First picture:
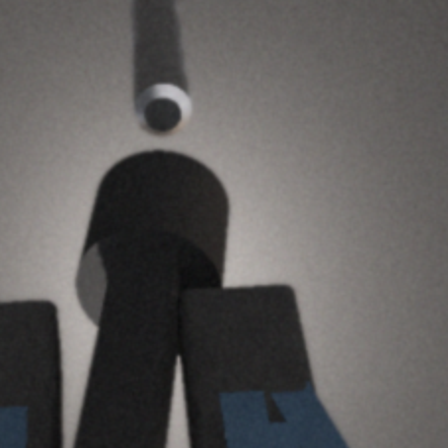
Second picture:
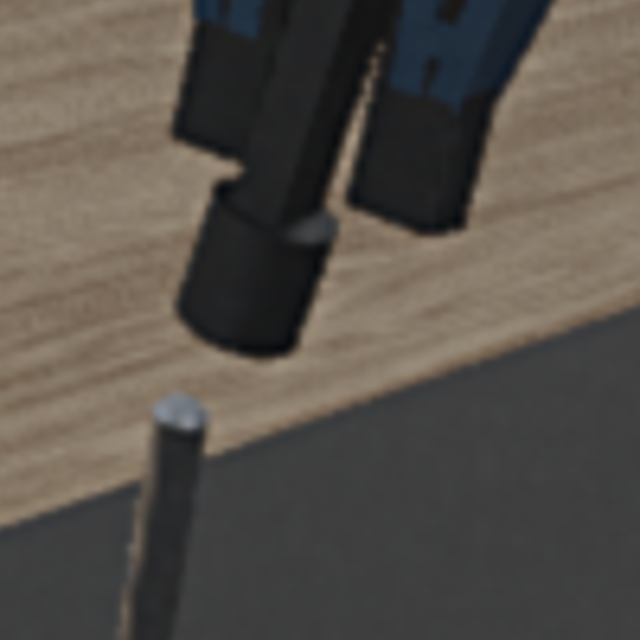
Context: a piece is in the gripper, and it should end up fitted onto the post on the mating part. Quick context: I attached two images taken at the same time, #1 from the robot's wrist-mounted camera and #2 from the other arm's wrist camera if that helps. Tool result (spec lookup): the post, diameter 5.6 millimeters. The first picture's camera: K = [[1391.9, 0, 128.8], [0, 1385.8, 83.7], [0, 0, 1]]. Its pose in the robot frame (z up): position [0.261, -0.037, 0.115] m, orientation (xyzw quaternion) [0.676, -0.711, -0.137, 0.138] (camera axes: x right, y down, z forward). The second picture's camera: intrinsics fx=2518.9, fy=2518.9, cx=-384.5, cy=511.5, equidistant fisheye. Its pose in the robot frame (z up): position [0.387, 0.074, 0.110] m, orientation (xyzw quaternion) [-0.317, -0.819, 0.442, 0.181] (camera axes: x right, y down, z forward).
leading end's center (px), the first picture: [162, 205]
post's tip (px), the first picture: [163, 114]
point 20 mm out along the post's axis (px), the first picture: [171, 209]
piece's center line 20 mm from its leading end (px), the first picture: [140, 338]
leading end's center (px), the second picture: [235, 326]
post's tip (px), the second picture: [182, 403]
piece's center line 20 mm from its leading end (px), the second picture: [297, 145]
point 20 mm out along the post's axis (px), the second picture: [209, 217]
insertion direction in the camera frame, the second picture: [-0.02, 0.84, 0.54]
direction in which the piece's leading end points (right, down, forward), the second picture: [-0.18, 0.81, 0.56]
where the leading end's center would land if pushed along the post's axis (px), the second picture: [226, 383]
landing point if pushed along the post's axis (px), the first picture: [160, 176]

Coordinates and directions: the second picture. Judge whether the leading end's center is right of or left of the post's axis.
right

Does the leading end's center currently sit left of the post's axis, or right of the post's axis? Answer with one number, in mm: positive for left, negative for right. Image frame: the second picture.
-4.0

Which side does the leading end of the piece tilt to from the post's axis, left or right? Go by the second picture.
left

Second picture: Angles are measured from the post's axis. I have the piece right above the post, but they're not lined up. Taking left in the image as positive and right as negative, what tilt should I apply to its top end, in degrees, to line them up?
9°

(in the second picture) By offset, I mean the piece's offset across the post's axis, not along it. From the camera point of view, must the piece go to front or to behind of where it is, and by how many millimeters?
To front, 5.5 mm

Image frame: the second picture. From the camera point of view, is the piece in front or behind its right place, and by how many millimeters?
Behind, 5.5 mm

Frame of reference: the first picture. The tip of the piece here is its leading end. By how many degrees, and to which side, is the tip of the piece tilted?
7° to the right

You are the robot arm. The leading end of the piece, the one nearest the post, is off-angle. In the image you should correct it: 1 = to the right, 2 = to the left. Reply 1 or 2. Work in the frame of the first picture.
2
